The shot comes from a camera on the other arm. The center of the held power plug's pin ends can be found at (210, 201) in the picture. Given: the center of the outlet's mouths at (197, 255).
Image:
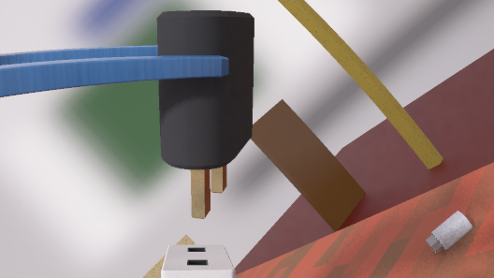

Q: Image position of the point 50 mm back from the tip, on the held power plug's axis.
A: (210, 41)
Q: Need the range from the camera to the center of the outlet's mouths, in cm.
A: 14.6 cm
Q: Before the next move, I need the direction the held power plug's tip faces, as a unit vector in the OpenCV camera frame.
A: [0.00, 0.88, 0.48]
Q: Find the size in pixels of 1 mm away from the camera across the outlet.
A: 0.6
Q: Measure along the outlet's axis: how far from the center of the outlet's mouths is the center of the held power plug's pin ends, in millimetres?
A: 15.9 mm
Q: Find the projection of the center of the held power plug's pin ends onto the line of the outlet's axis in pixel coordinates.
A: (196, 203)
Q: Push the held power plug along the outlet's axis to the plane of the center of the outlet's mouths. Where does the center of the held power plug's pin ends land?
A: (210, 251)
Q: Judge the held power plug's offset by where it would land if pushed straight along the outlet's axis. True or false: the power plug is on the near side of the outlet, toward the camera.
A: False
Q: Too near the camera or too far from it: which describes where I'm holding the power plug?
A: Too far from it.
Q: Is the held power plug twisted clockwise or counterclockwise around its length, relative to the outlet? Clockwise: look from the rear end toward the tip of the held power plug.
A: clockwise
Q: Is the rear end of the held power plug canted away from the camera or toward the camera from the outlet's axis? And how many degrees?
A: toward, 17.8°
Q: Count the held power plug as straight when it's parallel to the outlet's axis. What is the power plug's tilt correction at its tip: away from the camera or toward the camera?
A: The tip needs 17.8° toward the camera.
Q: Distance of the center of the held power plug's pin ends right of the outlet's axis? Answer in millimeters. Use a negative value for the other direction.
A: 4.3
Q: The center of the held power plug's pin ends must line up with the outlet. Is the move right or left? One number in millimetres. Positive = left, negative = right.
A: 4.3
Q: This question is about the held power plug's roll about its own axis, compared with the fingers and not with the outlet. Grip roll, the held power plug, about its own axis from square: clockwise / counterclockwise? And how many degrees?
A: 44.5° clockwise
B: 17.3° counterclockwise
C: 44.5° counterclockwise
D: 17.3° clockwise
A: D
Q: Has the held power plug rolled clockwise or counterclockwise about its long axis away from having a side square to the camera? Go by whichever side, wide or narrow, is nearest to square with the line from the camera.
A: clockwise
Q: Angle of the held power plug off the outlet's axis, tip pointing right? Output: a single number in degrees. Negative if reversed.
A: 0.4
